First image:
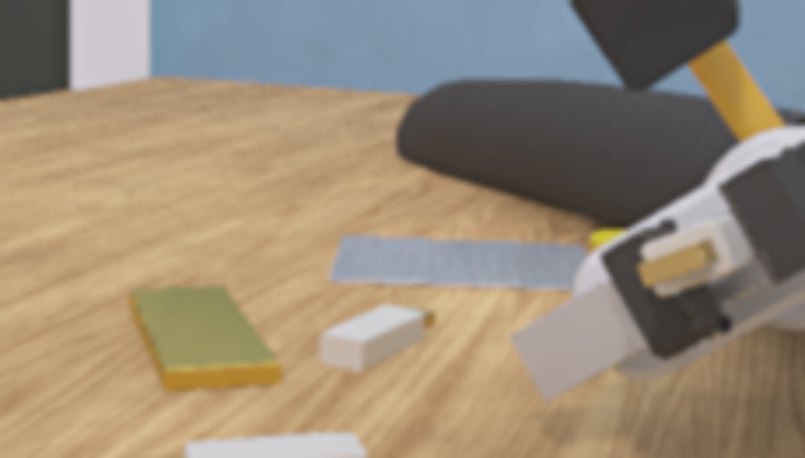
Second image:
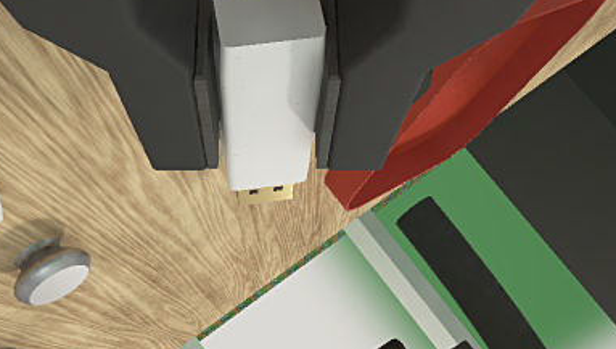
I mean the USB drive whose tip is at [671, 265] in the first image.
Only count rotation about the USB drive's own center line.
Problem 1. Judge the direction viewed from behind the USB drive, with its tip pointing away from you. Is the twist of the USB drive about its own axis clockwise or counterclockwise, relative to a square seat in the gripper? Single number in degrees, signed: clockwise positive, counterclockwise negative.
-9
